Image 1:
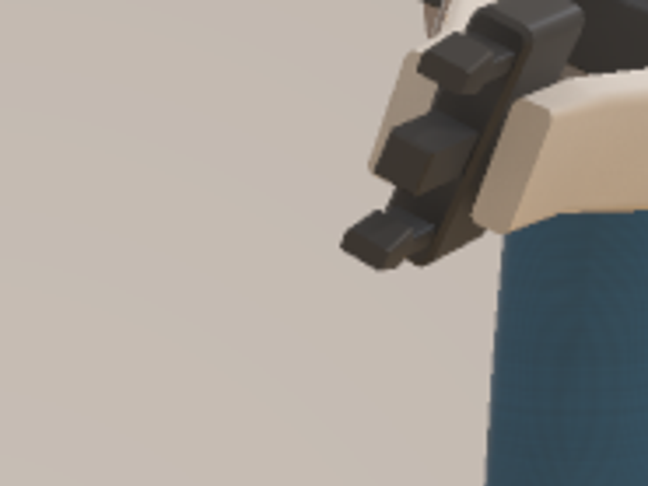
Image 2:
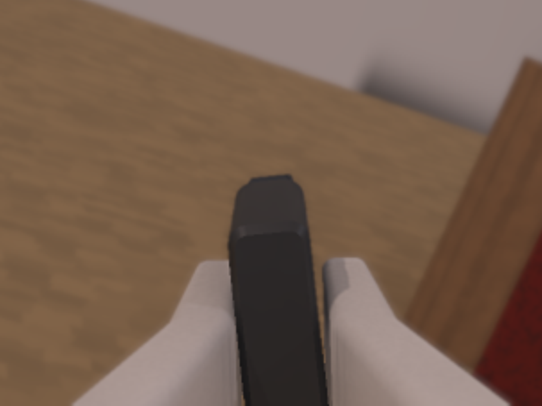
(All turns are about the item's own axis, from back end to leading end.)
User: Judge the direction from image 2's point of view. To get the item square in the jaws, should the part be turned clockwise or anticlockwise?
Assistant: clockwise

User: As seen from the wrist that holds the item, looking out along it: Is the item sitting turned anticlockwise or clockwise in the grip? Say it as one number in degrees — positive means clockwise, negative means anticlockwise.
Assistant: -5
